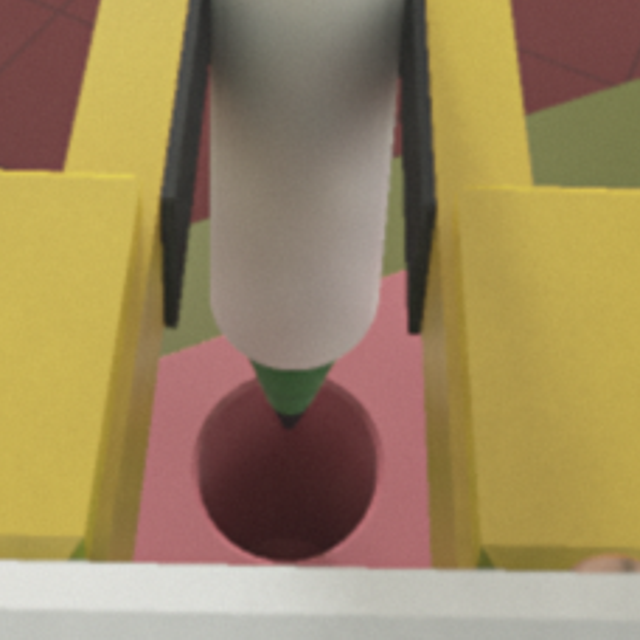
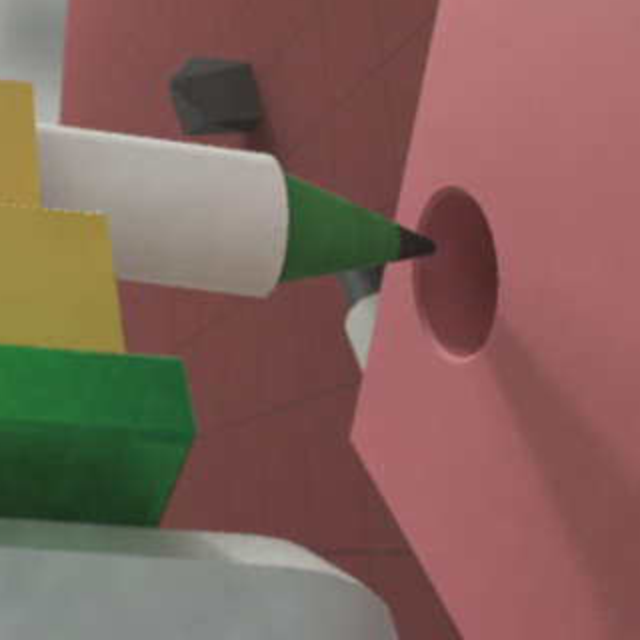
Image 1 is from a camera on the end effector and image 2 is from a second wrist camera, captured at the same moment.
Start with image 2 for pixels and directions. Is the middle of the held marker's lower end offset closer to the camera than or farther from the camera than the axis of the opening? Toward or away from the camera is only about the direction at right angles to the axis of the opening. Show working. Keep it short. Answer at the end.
Image 2: leading end at [432, 247], opening at [451, 271]
Image 1: leading end at [289, 422], opening at [288, 462]
Let g be the gap along the axis, d the offset away from image 2's camera, and s the offset downward in image 2
s ≈ -2.8 mm
In image 2 it looks 2.4 mm out along the axis: 0.88 g + 0.47 d = 2.4
In image 1 it looks -0.1 mm across the axis (right is positive): -0.72 d - 0.69 s = -0.1
Solving: g = 1.2 mm, d = 2.8 mm
Answer: farther
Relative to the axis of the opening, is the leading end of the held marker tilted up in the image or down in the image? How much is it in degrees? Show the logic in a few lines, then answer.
Leading end at [432, 247]
50 mm back along its center line: [77, 199]
If it were straight, that would be at [77, 199]
The difference has a component of 0.0 px down in the image
At about 7.56 px/mm, that's 0.0 / 7.56 = 0.0 mm
Its tail end leans asin(0.0 / 50) = 0° that way
Answer: 0°
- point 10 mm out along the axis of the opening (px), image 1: [290, 409]
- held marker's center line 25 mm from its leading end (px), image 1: [295, 283]
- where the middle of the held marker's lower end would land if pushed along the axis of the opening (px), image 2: [440, 248]
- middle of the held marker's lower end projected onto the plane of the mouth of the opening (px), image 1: [288, 428]
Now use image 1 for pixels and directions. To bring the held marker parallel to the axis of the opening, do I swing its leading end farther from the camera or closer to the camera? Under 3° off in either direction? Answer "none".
none
